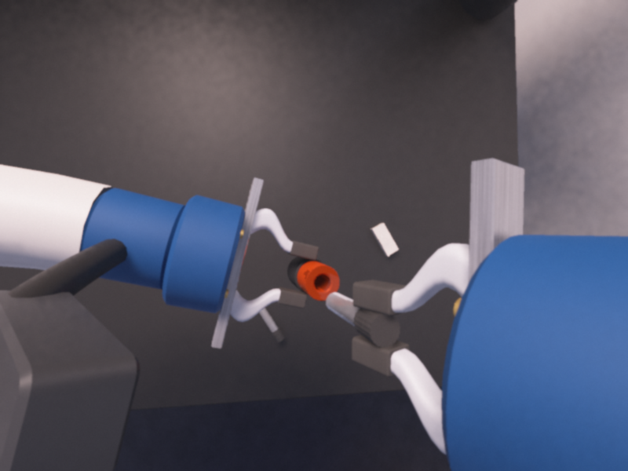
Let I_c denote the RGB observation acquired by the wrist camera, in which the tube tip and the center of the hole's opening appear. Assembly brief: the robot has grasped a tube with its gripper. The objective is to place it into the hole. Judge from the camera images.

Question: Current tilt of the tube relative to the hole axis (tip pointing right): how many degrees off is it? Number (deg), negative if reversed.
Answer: -1
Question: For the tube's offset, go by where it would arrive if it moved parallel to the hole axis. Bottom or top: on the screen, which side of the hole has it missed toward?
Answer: bottom
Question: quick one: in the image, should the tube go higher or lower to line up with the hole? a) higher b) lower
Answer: a
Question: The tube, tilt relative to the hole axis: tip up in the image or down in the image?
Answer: Down
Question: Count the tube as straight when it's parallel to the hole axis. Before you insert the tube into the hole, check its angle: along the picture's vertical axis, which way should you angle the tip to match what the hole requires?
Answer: Up
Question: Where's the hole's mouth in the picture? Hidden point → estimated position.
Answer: [322, 283]
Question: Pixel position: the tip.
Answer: [334, 301]
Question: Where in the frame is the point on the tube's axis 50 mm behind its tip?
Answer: [380, 327]
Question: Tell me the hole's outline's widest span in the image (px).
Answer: 17 px
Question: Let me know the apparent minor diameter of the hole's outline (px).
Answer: 16 px
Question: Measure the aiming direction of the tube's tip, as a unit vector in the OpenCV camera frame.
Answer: [-0.26, 0.01, 0.96]
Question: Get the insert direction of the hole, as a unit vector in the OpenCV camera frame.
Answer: [-0.24, -0.02, 0.97]
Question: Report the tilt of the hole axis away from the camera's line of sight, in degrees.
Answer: 18°
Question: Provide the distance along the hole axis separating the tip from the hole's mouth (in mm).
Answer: 29.9 mm
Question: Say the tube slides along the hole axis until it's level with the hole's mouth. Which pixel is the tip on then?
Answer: [318, 290]
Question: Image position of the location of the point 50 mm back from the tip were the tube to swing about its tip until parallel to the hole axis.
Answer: [377, 332]
